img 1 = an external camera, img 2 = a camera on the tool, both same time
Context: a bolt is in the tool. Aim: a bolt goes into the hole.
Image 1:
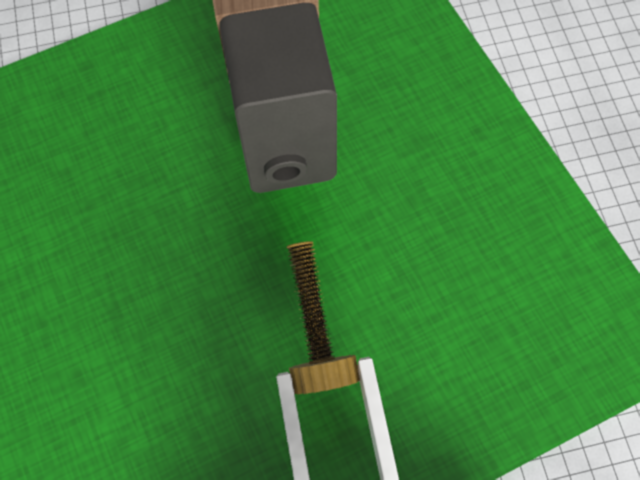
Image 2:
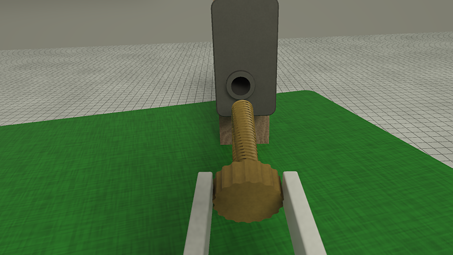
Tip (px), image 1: (299, 243)
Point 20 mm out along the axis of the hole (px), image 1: (296, 222)
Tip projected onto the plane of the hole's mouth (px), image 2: (240, 90)
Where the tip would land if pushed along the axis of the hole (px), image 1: (286, 176)

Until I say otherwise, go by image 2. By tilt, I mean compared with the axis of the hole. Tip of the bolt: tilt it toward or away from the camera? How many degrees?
Away, 18°

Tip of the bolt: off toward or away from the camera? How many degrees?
Toward, 18°
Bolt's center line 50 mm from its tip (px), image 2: (247, 200)
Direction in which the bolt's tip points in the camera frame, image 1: [-0.19, -0.98, 0.08]
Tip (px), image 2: (242, 107)
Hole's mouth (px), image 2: (240, 86)

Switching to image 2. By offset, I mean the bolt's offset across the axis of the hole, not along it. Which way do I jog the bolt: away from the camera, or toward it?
toward

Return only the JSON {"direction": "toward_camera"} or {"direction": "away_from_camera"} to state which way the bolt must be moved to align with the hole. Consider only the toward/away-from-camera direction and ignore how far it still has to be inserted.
{"direction": "toward_camera"}
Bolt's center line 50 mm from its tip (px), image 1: (326, 383)
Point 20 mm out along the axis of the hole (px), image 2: (241, 98)
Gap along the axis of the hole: 28 mm
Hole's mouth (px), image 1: (286, 173)
